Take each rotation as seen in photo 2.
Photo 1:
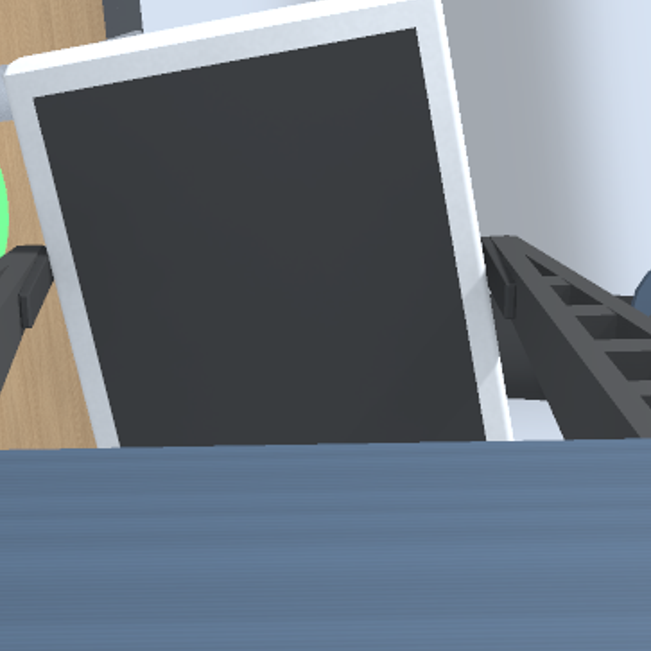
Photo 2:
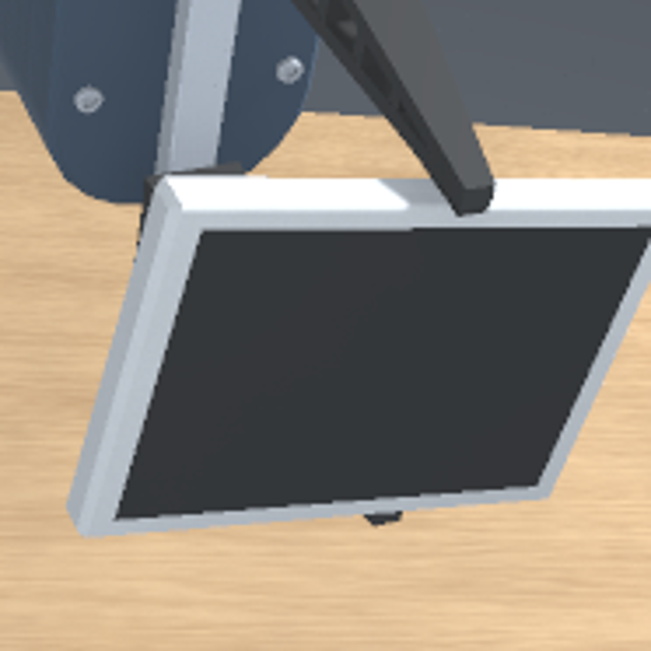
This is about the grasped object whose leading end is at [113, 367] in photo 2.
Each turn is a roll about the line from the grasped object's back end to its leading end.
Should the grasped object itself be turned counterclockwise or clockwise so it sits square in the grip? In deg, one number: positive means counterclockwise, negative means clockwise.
-5
